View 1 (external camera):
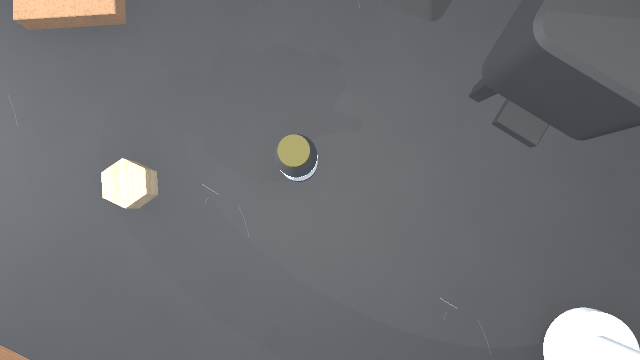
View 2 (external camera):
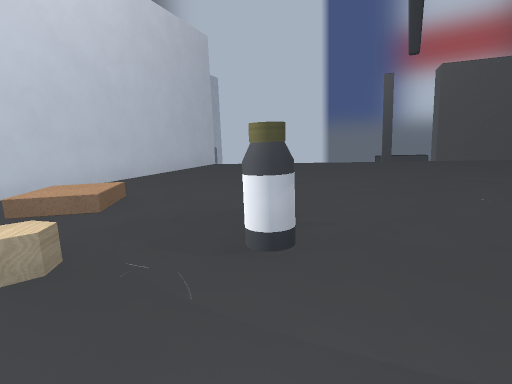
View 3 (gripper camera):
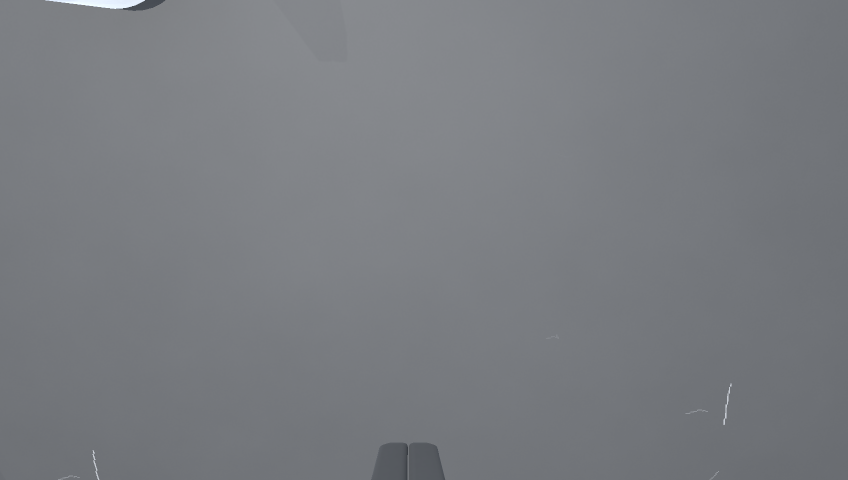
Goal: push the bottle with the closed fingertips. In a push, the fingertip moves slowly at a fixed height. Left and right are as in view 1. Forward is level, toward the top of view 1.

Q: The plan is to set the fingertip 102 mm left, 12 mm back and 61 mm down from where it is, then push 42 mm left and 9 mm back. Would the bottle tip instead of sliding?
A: Yes.
